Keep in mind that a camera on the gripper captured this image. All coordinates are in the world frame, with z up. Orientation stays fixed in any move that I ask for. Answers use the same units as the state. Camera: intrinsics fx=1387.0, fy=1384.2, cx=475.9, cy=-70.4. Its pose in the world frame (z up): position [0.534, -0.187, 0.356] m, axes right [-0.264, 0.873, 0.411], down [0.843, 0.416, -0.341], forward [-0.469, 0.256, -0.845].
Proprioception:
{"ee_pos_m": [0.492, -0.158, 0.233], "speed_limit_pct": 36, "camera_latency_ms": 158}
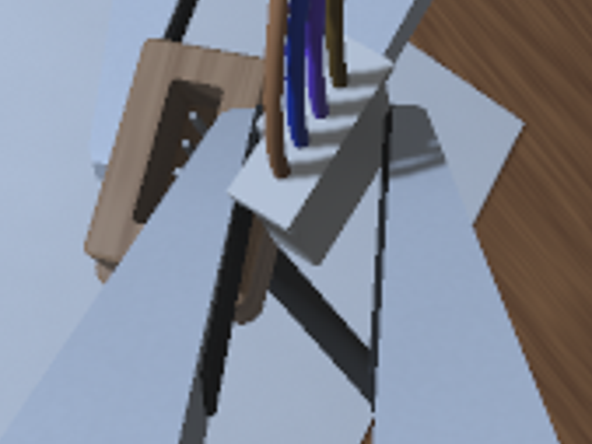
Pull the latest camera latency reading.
158 ms

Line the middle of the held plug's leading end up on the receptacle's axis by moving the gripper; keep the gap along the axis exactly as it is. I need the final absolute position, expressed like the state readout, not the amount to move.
[0.493, -0.173, 0.226]
